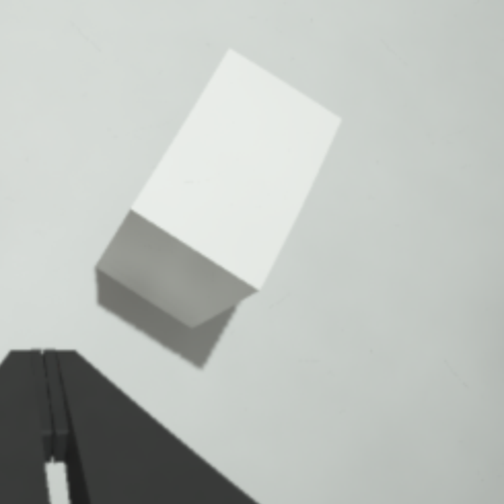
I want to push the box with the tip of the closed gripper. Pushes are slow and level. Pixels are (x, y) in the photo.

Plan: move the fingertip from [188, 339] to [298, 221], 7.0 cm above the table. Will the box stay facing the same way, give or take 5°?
No.
